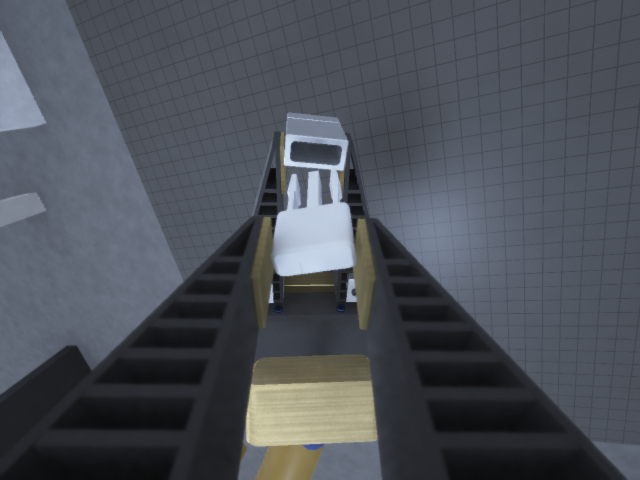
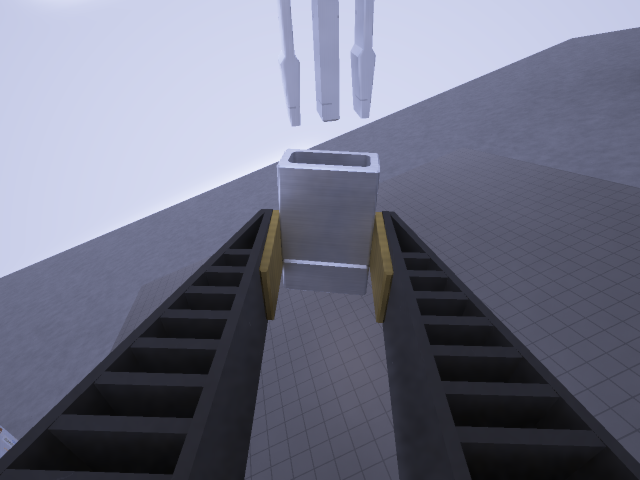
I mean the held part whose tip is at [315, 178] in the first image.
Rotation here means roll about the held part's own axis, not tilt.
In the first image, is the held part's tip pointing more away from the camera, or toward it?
away
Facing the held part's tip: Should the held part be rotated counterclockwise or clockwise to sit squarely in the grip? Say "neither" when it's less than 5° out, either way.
counterclockwise
